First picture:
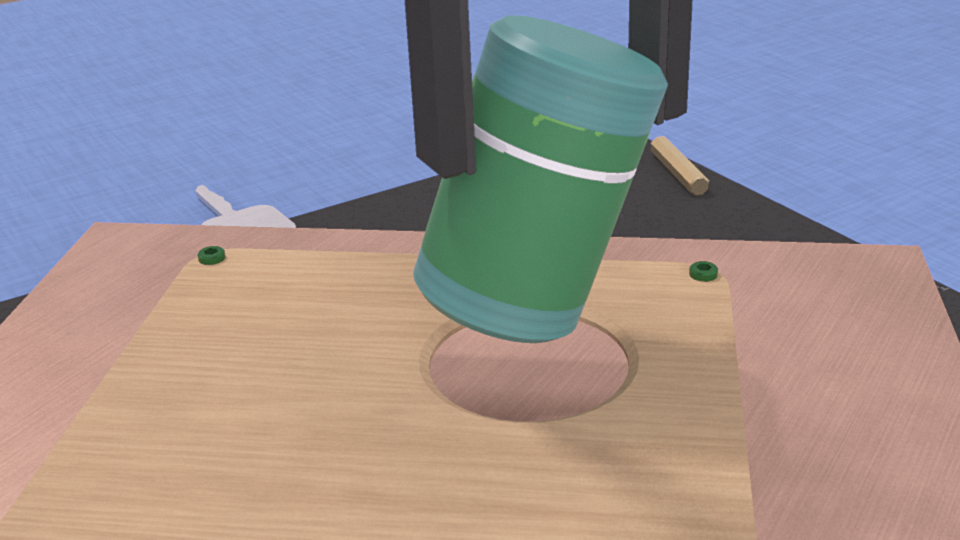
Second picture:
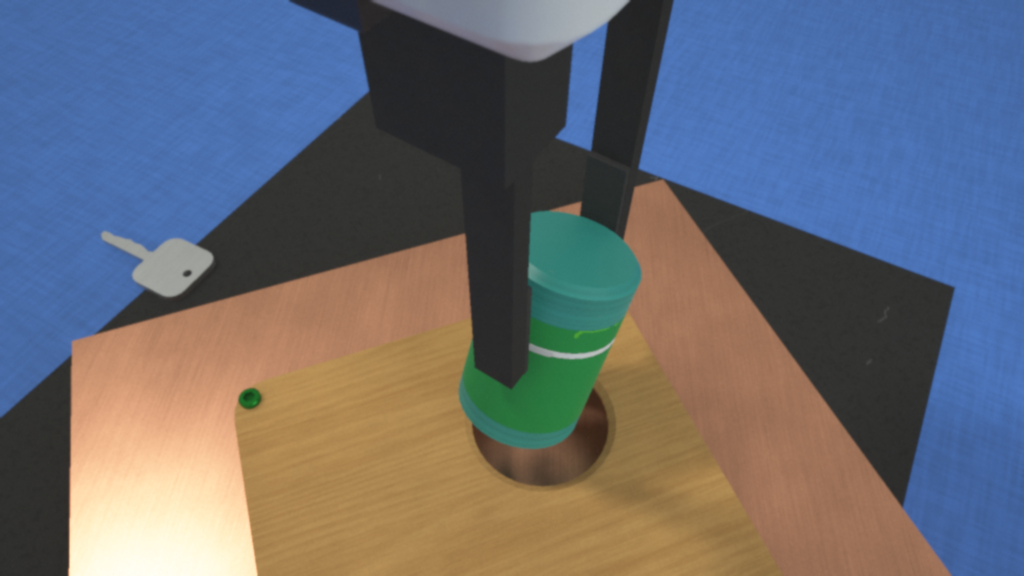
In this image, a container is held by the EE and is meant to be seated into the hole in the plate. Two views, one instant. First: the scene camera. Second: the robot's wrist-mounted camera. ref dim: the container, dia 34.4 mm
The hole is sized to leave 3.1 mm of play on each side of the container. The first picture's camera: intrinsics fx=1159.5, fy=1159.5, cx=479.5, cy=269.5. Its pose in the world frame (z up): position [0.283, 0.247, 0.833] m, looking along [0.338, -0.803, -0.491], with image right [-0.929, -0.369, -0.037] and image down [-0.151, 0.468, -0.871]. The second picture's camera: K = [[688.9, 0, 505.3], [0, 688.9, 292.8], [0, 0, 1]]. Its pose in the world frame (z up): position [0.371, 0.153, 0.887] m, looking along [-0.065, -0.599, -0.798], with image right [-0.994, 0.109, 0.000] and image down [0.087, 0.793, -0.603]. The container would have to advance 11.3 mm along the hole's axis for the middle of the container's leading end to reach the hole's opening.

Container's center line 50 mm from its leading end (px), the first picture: x=574, y=68
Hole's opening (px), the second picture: x=540, y=418
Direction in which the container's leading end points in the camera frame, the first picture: [-0.30, 0.88, 0.36]
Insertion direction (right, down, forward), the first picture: [0.04, 0.87, 0.49]
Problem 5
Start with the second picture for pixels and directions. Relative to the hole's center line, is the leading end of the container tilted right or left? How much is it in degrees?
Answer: Left, 12.7°
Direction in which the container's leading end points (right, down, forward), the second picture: [-0.24, 0.77, 0.59]
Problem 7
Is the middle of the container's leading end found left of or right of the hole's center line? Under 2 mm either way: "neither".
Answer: Left
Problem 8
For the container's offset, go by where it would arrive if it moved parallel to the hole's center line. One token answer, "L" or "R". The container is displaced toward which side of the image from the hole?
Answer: L
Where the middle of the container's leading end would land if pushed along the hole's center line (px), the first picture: x=494, y=351
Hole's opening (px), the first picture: x=528, y=356
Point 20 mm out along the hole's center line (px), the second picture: x=543, y=384
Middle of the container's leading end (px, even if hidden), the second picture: x=517, y=404
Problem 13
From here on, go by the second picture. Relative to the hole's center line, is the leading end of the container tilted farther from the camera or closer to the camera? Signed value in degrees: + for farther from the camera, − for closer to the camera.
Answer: -16.3
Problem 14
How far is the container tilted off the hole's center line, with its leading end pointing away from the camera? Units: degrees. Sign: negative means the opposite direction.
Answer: -16.3
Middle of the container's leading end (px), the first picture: x=492, y=304
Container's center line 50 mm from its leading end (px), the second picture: x=568, y=263
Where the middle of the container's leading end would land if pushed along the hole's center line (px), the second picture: x=516, y=422
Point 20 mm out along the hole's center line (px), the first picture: x=526, y=270
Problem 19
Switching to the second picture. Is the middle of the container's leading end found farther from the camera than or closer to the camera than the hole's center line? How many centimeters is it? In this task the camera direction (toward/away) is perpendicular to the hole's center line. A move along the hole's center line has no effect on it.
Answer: Closer, 0.19 cm
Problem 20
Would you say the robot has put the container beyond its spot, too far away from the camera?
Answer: No
